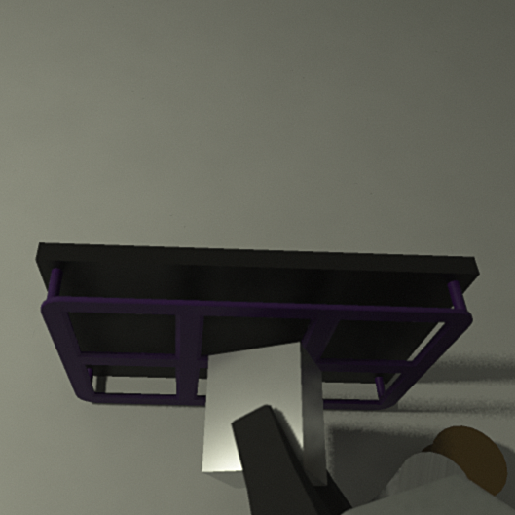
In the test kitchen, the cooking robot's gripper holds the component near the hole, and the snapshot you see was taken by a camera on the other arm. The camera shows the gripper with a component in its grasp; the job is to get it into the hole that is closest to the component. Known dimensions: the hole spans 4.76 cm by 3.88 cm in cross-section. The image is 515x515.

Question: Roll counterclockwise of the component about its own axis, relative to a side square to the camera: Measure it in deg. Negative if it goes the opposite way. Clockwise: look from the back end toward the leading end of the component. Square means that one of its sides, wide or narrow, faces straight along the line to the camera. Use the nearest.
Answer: 21
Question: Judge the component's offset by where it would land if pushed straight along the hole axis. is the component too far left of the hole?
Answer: no
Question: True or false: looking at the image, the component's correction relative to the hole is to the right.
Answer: False
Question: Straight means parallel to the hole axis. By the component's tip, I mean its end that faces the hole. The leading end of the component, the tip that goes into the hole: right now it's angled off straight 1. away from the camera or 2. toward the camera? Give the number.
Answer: 2
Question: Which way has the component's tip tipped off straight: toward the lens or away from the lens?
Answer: Toward the lens, by 3°.
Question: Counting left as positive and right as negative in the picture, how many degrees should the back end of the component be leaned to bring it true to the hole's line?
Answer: -3°
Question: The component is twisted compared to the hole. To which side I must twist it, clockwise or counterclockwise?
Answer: Clockwise
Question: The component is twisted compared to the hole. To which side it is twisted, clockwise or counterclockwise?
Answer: Counterclockwise
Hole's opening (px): (252,341)
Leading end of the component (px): (266,363)
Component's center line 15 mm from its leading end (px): (266,394)
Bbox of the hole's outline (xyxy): [200, 317, 312, 361]
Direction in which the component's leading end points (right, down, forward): [0.06, -0.89, 0.46]
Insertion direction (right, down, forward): [0.01, -0.86, 0.51]
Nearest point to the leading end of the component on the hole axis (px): (253,362)
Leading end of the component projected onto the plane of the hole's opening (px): (264,341)
